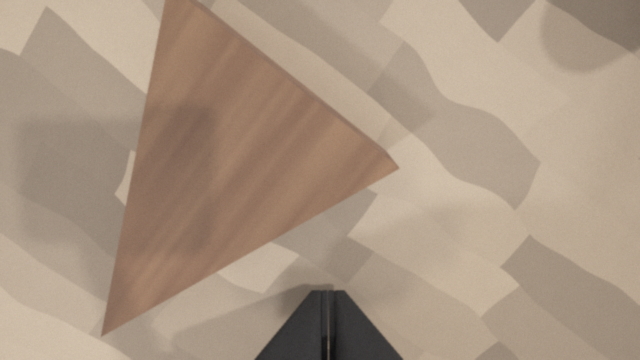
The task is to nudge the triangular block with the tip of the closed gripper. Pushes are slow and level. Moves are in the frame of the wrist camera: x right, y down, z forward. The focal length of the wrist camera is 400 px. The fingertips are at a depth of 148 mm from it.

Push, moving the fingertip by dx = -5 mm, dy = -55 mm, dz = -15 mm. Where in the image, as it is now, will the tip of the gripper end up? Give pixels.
(313, 151)

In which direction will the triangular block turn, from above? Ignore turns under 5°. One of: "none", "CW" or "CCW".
CCW

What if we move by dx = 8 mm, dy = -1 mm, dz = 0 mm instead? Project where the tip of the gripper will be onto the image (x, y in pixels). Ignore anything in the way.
(349, 299)
